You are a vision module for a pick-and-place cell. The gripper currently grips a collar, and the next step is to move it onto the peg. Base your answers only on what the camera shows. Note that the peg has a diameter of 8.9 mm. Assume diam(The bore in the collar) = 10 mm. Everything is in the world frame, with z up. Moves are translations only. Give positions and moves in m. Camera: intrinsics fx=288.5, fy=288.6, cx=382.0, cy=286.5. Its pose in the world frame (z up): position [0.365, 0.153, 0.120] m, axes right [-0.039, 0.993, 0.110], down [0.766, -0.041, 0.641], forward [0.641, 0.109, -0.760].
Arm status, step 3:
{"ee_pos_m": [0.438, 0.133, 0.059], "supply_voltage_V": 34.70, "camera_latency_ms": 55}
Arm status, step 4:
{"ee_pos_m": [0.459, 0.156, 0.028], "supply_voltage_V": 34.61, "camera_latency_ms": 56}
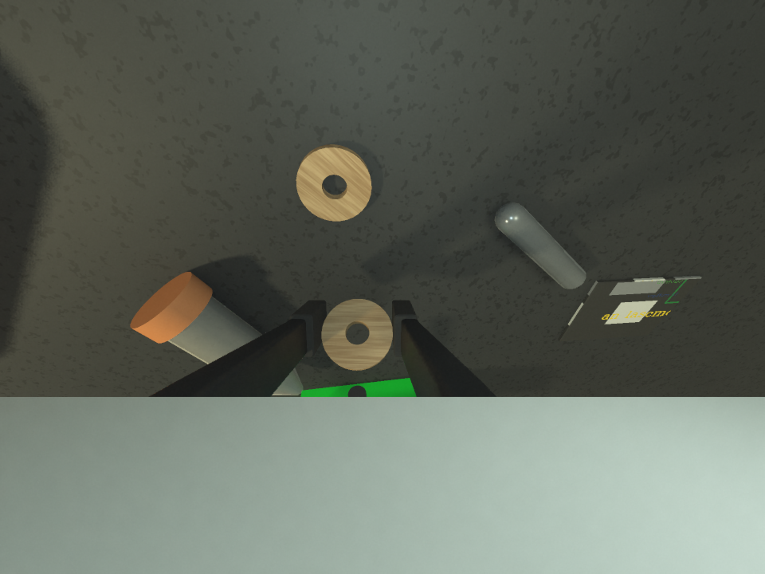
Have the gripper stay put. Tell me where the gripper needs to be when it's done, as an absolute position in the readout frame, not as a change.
[0.459, 0.156, 0.028]

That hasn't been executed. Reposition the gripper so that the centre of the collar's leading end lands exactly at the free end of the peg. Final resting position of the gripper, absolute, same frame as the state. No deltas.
[0.493, 0.155, 0.036]

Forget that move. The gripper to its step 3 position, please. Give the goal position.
[0.438, 0.133, 0.059]
